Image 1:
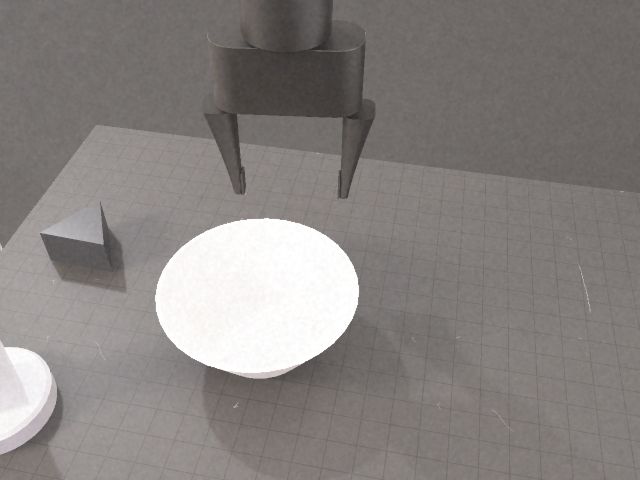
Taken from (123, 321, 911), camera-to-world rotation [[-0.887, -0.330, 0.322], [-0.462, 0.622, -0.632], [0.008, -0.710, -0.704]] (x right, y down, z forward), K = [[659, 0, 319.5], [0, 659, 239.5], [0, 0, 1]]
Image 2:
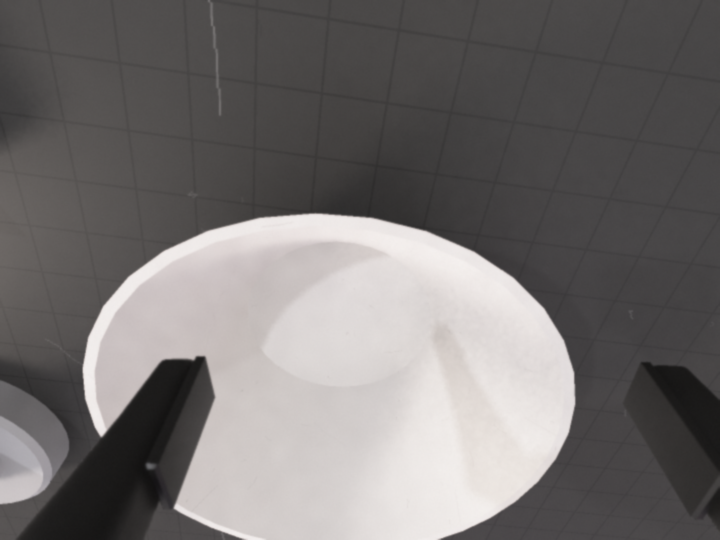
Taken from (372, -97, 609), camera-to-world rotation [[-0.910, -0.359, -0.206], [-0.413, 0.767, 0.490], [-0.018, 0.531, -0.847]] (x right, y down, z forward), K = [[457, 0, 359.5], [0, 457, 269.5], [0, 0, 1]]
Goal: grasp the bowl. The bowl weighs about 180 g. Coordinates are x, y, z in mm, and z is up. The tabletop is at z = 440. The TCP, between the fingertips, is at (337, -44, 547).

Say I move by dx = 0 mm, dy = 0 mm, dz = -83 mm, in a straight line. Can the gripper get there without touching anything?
No.

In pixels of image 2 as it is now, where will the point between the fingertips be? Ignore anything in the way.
(397, 200)

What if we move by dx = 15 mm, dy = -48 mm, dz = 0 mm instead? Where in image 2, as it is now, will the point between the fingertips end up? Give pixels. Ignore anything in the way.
(492, 97)

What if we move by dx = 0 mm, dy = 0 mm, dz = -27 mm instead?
(408, 295)

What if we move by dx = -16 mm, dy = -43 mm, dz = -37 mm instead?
(562, 149)
